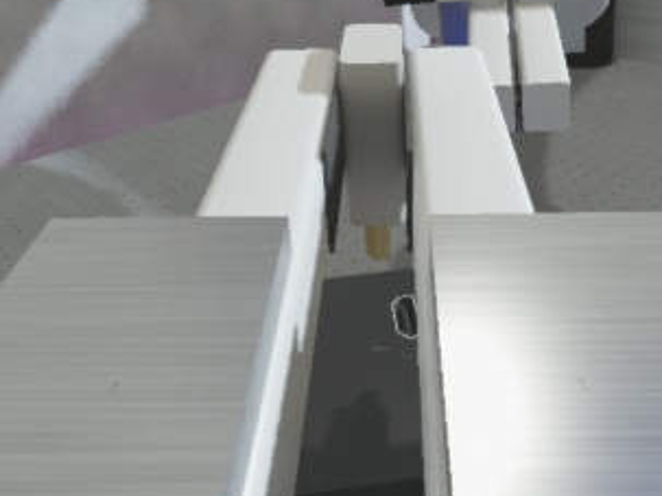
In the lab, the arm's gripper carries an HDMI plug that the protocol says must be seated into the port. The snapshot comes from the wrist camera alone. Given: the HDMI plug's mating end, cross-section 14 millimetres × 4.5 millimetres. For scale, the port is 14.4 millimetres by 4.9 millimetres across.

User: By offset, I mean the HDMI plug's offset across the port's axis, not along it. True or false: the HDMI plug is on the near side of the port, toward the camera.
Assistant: True

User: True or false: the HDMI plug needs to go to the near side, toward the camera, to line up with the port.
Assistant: False

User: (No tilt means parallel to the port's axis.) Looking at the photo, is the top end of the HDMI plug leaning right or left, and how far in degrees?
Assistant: Right, 2°

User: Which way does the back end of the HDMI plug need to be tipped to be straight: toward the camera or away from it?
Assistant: The back end needs to be tipped away from the camera.

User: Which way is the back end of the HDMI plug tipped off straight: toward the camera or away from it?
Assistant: The back end is tipped toward the camera.

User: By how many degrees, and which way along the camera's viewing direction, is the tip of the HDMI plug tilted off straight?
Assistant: 9° away from the camera

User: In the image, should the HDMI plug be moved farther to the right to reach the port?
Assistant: Yes

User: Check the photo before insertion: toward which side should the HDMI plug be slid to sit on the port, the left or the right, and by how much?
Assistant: The right, 5 mm

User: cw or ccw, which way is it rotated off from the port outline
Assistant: cw

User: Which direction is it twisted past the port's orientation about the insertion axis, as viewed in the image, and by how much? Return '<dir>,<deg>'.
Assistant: clockwise,8

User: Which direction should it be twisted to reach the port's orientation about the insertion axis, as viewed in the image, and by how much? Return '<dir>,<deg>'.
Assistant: counterclockwise,8
